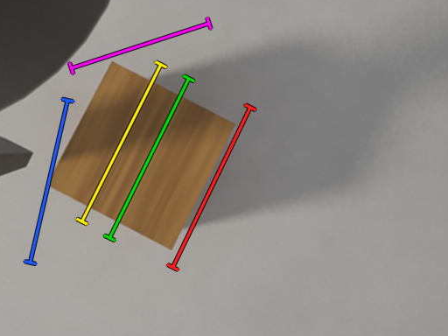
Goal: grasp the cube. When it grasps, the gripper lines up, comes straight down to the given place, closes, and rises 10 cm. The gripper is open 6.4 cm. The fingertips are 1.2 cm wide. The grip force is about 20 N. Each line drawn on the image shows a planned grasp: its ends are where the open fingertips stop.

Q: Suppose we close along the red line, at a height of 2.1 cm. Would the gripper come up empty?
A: No.
